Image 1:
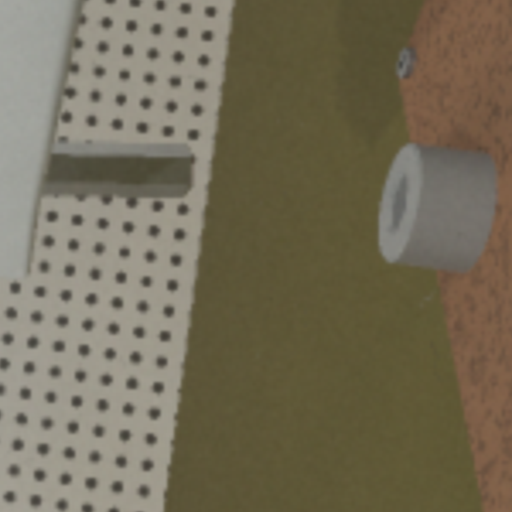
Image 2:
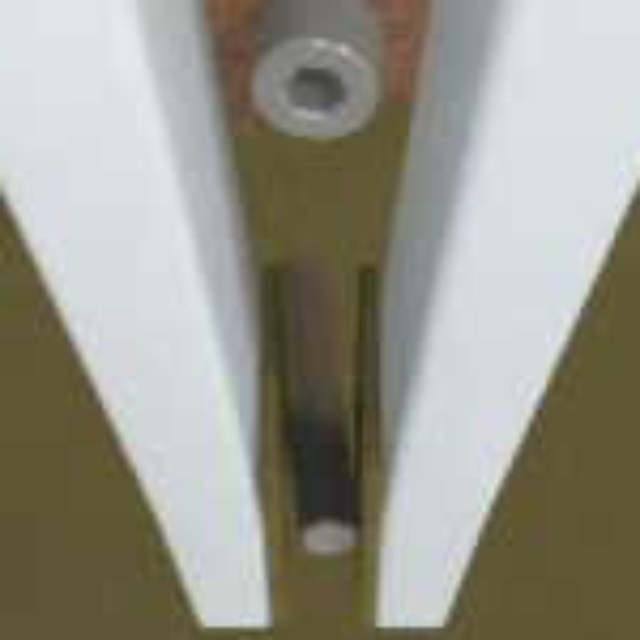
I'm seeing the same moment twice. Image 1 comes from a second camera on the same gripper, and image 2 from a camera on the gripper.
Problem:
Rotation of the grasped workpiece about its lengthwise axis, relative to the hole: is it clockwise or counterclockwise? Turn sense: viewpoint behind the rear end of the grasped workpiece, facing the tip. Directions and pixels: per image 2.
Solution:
Clockwise
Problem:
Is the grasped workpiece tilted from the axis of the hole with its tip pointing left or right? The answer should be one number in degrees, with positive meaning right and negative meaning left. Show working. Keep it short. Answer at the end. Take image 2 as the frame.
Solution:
Tip at (296, 273)
30 mm back along its center line: (326, 513)
If it were straight, that would be at (273, 524)
The difference has a component of 51.6 px right
At about 10.47 px/mm, that's 51.6 / 10.47 = 4.9 mm
Its rear end leans asin(4.9 / 30) = 9° that way, so its tip points left
So: -9
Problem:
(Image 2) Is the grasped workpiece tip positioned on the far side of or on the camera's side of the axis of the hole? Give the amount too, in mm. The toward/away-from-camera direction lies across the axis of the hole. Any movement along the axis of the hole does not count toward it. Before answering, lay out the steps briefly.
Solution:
Image 2: tip at (296, 273), hole at (314, 93)
Image 1: tip at (187, 171), hole at (396, 202)
Let g be the gap along the axis, d the offset away from image 2's camera, and s the offset to the right in image 2
s ≈ -0.2 mm
In image 2 it looks 17.4 mm out along the axis: 0.7 g + 0.71 d = 17.4
In image 1 it looks 24.0 mm out along the axis: 0.96 g + 0.24 d - 0.12 s = 24.0
Solving: g = 25.0 mm, d = -0.2 mm
So: Camera's side, 0.2 mm
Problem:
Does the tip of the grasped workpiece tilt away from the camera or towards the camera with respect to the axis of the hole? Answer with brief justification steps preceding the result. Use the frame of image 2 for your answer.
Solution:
If it were straight, the grasped workpiece would be seen about 51° from end-on
It's seen about 48° from end-on
Its rear end leans 51 - 48 = 3° towards the camera, so its tip points away from the camera
So: Away
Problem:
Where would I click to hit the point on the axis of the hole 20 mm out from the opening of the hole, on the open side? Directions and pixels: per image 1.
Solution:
(228, 179)
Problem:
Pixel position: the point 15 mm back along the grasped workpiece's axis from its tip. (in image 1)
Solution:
(64, 168)
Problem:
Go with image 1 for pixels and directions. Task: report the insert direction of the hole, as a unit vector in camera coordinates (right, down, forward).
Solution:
[0.99, 0.15, -0.07]
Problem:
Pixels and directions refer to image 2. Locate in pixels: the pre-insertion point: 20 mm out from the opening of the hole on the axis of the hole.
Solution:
(301, 237)
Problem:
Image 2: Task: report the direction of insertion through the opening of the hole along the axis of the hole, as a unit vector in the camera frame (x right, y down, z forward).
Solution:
[0.06, -0.92, 0.39]
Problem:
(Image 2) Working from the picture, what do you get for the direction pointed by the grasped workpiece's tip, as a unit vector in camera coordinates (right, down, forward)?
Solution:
[-0.11, -0.89, 0.44]
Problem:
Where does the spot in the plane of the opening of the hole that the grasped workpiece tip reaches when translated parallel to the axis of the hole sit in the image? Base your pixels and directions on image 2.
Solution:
(312, 92)
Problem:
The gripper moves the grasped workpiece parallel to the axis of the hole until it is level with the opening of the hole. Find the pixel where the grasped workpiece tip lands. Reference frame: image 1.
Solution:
(397, 200)
